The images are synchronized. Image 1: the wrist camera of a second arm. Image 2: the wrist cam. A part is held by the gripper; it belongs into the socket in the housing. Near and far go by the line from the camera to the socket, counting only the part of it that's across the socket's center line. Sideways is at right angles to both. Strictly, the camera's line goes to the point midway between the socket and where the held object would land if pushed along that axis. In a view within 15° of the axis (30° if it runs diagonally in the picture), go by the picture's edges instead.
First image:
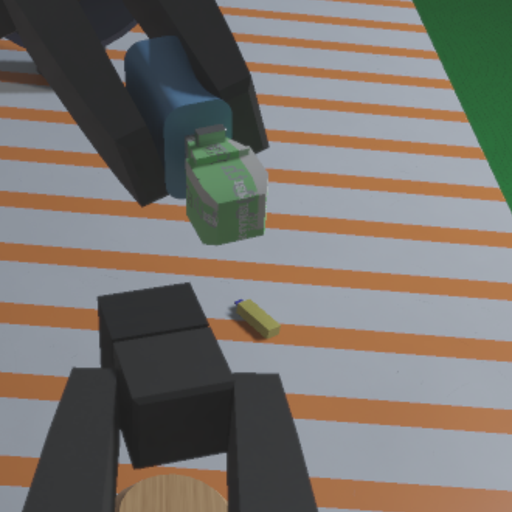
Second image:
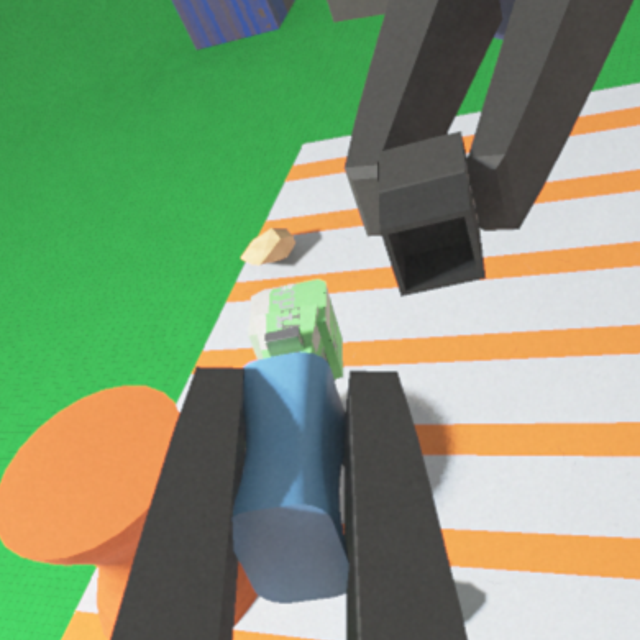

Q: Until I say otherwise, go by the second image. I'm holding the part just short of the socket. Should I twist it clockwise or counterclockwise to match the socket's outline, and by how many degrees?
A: Counterclockwise, 3 degrees.
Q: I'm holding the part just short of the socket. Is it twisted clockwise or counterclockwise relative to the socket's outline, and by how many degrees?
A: Clockwise, 3 degrees.
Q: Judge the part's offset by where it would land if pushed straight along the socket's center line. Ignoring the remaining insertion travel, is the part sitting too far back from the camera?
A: No.
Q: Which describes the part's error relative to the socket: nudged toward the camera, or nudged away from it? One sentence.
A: It's nudged toward the camera.
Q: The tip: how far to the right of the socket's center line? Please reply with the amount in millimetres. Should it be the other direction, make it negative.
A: -24.8
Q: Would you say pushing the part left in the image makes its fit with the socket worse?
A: Yes
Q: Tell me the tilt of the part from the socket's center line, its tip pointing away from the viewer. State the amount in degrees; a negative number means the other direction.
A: 2
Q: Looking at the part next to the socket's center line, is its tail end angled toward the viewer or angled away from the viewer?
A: Toward
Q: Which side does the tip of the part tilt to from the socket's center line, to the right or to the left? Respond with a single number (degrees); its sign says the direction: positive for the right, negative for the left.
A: -2
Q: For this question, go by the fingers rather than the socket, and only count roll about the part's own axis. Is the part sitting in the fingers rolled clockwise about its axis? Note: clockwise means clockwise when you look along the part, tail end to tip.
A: No
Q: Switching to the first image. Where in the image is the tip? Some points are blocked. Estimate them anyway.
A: [241, 219]
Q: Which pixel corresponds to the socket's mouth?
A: [143, 325]
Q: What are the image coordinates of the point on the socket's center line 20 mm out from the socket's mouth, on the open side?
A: [119, 262]
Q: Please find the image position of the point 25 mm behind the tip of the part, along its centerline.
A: [199, 152]
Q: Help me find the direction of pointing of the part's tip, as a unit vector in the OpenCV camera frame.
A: [0.29, 0.71, -0.65]
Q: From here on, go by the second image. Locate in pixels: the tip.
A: [298, 305]
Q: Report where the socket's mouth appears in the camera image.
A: [433, 255]
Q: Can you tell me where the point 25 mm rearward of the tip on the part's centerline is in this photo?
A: [295, 403]
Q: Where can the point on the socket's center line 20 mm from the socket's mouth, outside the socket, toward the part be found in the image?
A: [438, 326]
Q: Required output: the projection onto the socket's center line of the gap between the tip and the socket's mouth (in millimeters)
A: 16.3
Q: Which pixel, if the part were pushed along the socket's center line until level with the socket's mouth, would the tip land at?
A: [302, 248]
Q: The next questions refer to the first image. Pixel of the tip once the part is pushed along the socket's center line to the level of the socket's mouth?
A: [269, 269]
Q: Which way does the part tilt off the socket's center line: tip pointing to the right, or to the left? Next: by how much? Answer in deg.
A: 2 deg right
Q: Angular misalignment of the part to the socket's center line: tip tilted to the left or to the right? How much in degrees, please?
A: 2 deg right
